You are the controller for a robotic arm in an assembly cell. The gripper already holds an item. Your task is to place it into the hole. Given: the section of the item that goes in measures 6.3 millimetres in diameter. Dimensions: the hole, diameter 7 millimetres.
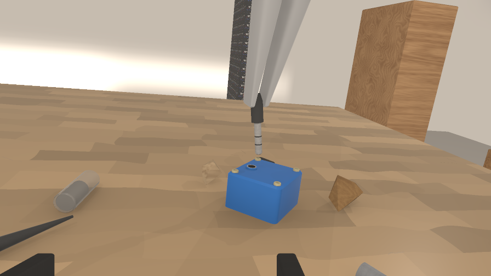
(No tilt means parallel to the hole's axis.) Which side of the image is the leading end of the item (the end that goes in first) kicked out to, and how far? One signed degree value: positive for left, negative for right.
-8°

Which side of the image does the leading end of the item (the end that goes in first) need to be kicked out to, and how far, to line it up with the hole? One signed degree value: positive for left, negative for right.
8°

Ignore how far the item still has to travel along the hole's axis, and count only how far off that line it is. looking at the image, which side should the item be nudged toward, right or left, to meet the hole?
left
